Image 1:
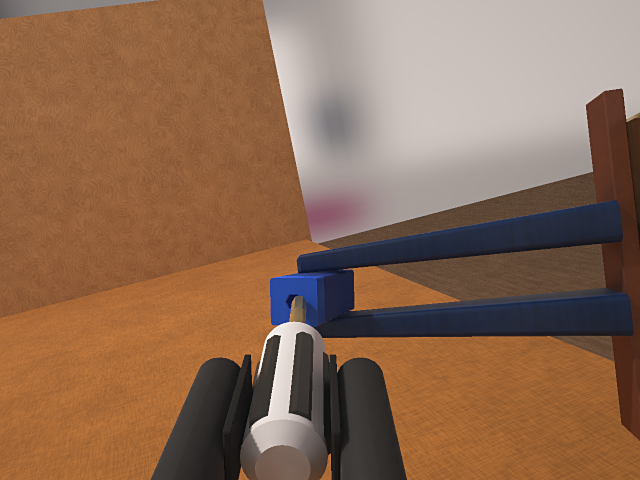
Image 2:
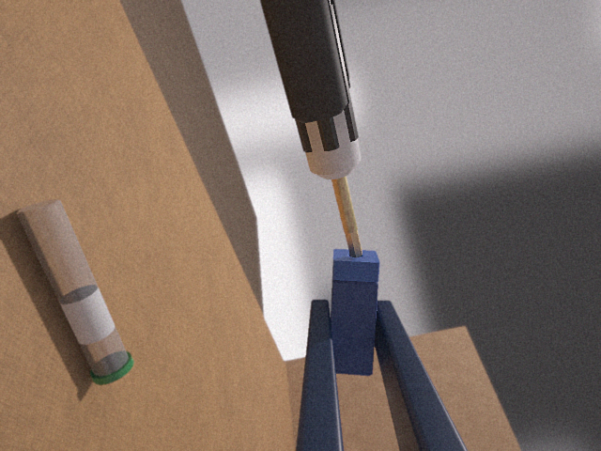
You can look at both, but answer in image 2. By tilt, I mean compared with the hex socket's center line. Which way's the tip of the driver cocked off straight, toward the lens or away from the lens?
Away

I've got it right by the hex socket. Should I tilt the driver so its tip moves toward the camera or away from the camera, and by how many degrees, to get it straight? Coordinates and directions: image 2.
Tip toward the camera, 21°

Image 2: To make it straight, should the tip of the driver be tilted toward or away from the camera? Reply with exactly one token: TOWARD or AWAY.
TOWARD

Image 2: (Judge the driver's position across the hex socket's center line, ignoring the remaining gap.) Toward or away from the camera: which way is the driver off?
Toward the camera

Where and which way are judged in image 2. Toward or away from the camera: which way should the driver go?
Away from the camera

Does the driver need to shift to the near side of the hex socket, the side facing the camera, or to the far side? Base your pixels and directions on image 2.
far

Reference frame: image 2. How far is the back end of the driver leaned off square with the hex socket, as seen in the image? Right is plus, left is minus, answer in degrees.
-13°

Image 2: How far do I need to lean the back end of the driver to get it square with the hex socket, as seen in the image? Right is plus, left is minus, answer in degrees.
13°
